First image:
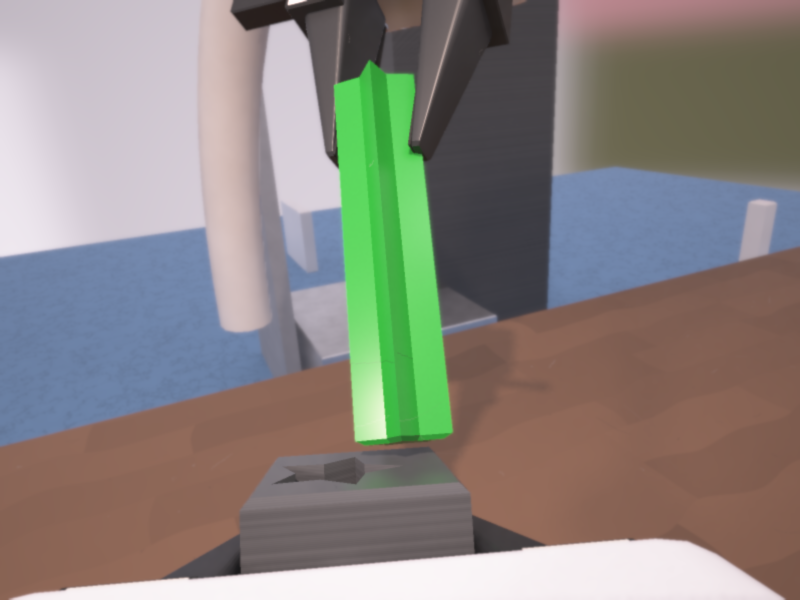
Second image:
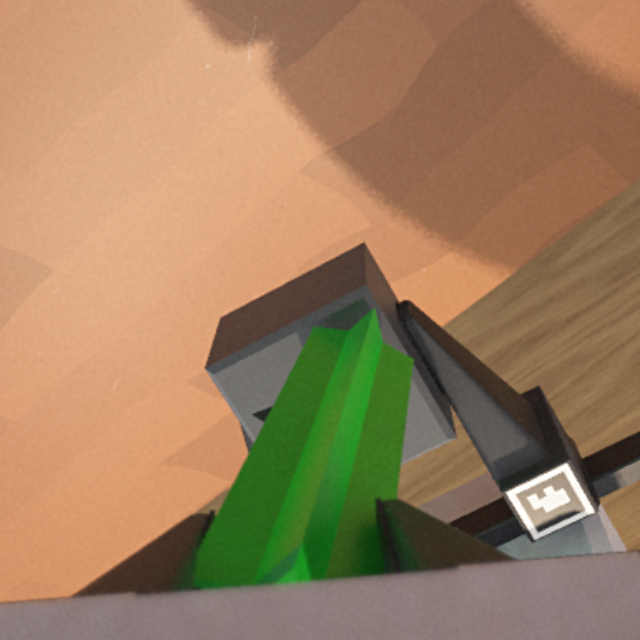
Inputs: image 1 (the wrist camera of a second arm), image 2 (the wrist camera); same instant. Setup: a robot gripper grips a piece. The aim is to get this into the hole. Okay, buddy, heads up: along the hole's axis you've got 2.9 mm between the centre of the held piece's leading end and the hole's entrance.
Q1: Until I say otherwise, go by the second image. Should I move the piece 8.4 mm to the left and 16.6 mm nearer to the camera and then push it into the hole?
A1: No. That move goes the wrong way. Swing the piece's rear end 6° to the right and 10° further from the camera, pivoting on its tip. Twist it 27° anticlockwise, as seen from its rear end. Move the piece 8.4 mm to the left and 16.6 mm further from the camera. Then push it straight in.
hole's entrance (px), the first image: [334, 470]
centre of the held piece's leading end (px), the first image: [405, 442]
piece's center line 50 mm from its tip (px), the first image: [387, 235]
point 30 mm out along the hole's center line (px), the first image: [327, 321]
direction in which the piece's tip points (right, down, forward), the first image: [0.08, 0.95, -0.29]
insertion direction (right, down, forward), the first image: [0.05, 0.99, -0.10]
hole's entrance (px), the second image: [317, 421]
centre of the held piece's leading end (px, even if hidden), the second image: [359, 357]
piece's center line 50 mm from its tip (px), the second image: [326, 462]
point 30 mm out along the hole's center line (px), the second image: [311, 512]
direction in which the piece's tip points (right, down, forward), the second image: [0.10, -0.08, 0.99]
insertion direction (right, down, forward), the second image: [-0.01, -0.24, 0.97]
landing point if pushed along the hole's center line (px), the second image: [359, 350]
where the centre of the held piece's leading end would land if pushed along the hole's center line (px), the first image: [406, 456]

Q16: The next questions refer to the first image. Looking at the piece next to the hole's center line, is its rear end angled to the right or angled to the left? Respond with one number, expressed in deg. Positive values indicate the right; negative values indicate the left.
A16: -1
